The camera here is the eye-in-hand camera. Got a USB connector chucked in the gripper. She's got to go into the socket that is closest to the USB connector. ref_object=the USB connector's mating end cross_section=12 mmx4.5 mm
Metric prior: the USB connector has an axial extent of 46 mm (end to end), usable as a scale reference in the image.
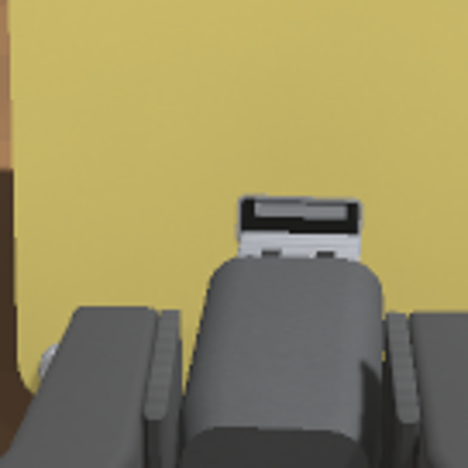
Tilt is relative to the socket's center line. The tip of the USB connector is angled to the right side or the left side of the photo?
It is angled to the right side.

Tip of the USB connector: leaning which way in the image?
Right

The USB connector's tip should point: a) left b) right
a
